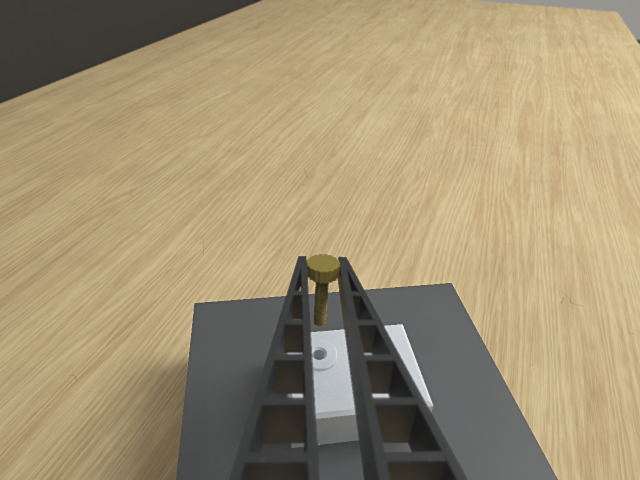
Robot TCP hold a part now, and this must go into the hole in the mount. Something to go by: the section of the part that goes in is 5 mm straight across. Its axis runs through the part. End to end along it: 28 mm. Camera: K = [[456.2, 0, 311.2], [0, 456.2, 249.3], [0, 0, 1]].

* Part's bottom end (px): [319, 322]
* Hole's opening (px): [318, 353]
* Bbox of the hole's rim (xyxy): [312, 348, 325, 358]
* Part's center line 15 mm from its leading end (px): [321, 291]
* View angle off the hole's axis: 39°
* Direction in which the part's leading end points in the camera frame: [-0.04, 0.86, 0.52]
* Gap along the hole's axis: 1.73 cm
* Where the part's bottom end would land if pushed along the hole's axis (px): [318, 351]
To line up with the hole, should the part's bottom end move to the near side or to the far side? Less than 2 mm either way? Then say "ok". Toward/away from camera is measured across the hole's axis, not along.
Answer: ok
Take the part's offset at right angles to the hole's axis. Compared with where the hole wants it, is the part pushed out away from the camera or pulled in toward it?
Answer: Pushed out
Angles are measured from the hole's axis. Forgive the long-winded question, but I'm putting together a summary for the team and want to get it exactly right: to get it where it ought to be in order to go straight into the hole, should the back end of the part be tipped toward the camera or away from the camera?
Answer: Toward
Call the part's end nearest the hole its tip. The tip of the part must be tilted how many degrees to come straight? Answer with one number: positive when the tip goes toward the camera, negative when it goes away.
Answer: -7°
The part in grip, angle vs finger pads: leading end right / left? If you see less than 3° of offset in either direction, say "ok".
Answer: ok
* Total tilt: 7°
